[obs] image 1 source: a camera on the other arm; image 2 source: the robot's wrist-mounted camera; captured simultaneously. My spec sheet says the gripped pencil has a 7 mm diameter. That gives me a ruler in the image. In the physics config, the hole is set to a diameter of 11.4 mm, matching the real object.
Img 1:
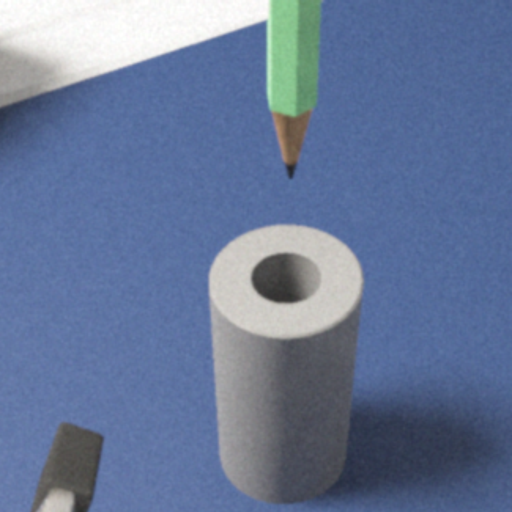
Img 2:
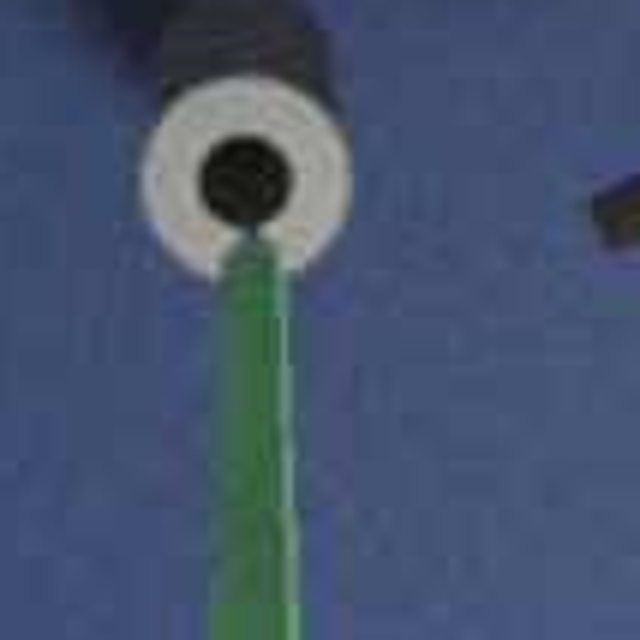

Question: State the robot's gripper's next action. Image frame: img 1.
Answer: It's lined up and straight, so guide it straight in.
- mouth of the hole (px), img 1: (286, 277)
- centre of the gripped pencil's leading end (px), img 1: (290, 177)
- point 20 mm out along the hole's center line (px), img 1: (287, 181)
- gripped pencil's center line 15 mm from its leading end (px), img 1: (292, 89)
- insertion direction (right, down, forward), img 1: [0.04, 0.56, 0.83]
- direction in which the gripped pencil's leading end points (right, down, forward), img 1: [0.04, 0.56, 0.83]
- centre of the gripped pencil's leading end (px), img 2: (253, 228)
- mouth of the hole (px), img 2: (245, 182)
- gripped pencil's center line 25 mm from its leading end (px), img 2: (253, 303)
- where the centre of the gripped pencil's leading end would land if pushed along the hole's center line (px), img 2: (253, 172)
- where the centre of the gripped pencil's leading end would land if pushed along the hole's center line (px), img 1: (288, 284)
